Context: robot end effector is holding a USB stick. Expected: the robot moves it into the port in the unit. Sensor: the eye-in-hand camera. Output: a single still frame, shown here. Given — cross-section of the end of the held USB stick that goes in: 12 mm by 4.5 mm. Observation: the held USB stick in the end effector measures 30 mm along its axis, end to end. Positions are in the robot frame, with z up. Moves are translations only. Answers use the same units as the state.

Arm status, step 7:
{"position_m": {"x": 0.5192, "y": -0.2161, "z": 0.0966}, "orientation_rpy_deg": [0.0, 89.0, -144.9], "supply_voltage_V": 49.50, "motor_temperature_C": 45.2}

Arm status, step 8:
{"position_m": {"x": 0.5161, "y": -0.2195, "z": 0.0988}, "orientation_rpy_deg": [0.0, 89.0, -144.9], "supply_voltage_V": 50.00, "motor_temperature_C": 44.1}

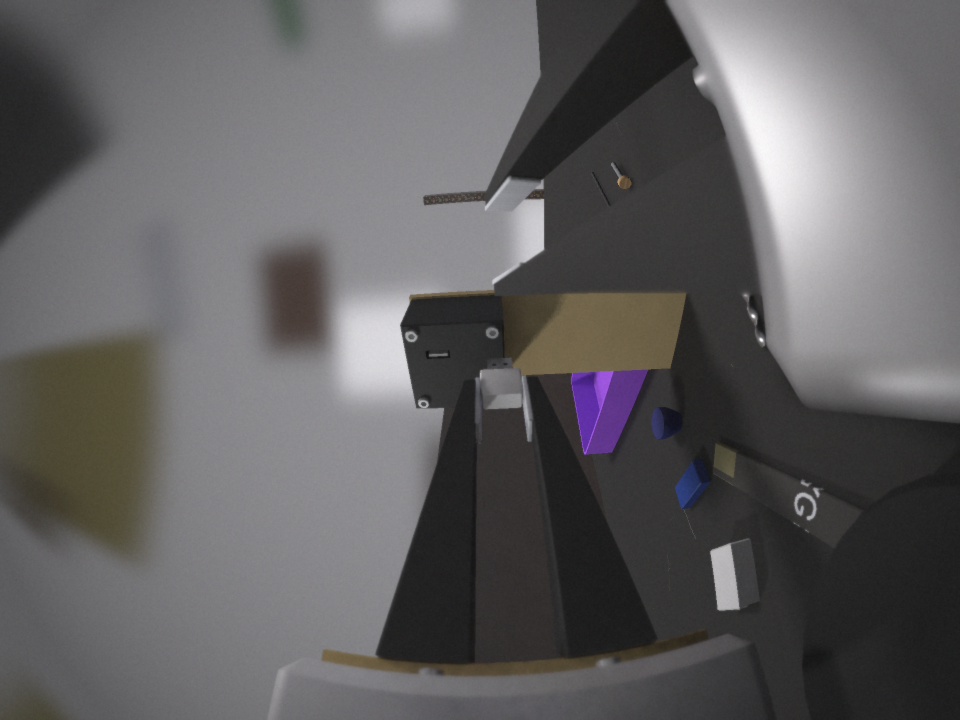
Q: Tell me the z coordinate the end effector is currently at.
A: 0.0988 m

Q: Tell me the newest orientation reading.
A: [0.0, 89.0, -144.9]
